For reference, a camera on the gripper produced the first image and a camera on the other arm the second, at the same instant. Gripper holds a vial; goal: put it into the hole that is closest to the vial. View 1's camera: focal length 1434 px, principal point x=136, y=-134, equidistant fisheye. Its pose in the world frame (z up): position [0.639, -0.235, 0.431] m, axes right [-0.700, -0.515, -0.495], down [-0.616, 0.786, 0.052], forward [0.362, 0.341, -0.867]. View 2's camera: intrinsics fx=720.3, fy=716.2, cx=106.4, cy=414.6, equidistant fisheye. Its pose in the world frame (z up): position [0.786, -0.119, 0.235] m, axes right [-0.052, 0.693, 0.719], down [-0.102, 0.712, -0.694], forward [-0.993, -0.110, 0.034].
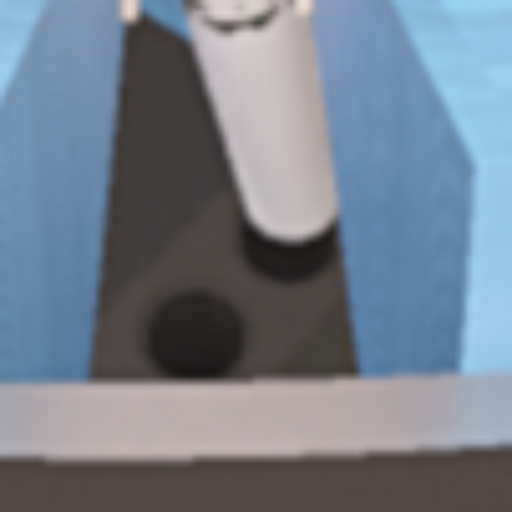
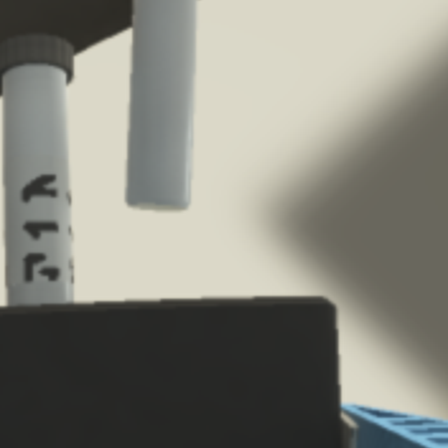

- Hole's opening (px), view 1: x=288, y=234

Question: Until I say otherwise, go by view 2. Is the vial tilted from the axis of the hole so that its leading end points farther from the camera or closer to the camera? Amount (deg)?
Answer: 8 degrees farther

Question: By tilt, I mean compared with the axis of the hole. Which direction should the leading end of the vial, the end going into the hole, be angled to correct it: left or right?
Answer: right
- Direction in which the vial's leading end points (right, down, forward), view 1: [0.21, 0.64, 0.74]
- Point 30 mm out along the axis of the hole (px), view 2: x=139, y=147
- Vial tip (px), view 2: x=157, y=207

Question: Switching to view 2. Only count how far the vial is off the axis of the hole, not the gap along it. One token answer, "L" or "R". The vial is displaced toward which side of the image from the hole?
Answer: R
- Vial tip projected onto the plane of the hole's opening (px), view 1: x=288, y=258
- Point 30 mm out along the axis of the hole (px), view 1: x=300, y=129
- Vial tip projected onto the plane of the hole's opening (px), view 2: x=162, y=308
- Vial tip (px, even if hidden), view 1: x=295, y=197
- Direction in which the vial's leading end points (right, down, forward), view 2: [-0.04, 0.98, 0.18]

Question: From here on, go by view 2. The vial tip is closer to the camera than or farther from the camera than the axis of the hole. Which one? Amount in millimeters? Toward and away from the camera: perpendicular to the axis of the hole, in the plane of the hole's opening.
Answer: 2.5 mm farther
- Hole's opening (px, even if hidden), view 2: x=148, y=307
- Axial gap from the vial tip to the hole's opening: 18.8 mm
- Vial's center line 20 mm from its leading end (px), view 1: x=274, y=115
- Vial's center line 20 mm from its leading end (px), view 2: x=161, y=103

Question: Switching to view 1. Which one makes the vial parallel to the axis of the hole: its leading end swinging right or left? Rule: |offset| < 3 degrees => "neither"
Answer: Left

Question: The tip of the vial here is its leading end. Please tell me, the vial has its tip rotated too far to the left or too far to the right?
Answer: Too far to the right.
